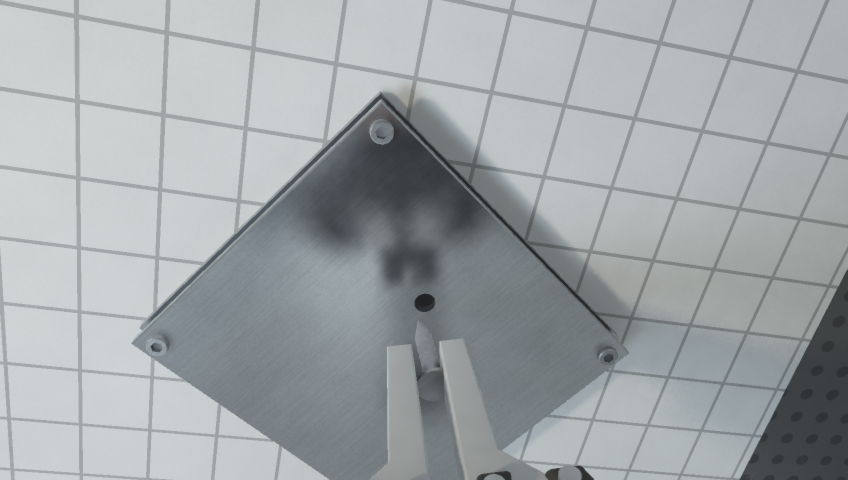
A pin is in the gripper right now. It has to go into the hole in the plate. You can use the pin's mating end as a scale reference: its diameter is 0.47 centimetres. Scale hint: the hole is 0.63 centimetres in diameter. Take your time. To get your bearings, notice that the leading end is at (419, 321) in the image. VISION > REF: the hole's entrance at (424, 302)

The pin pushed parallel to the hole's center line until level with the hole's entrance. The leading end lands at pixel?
(416, 303)
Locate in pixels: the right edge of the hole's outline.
(435, 300)
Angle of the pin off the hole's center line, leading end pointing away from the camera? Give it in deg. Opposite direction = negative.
-7
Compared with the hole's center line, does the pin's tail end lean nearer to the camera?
no
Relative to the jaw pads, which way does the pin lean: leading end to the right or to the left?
left
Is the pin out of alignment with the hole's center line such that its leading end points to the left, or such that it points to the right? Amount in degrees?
left, 3°
